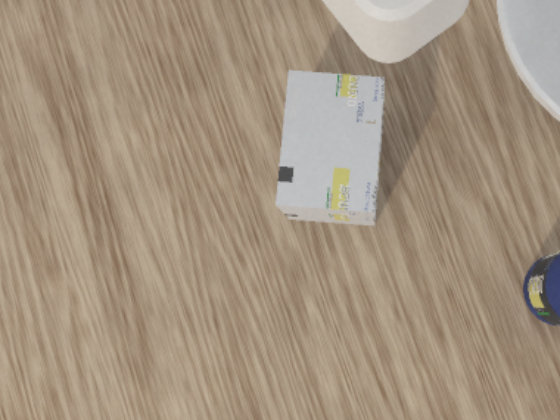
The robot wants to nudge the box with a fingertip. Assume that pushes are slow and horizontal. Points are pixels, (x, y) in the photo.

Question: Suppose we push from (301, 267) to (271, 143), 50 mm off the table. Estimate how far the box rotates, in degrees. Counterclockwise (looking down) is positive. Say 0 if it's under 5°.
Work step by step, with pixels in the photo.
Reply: In the photo, it goes mostly up.
The center of mass is at (334, 152). Projected to the push's height, it's at (331, 143).
The push's line passes left of the center of mass.
Pushing up, left of the center of mass, turns it clockwise.
Answer: -40
